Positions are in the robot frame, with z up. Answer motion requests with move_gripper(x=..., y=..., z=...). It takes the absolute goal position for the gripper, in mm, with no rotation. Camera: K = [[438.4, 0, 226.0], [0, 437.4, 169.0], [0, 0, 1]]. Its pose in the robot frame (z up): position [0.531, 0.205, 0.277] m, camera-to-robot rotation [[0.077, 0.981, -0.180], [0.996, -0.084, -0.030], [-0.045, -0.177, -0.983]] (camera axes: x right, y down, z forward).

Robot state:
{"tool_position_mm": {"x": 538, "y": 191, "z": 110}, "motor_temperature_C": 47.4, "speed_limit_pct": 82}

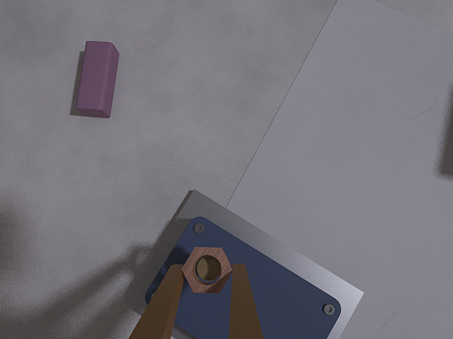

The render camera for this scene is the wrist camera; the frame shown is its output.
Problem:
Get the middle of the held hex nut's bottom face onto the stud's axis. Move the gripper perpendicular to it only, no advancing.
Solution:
move_gripper(x=538, y=191, z=110)

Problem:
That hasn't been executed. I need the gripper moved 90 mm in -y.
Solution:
move_gripper(x=538, y=101, z=110)
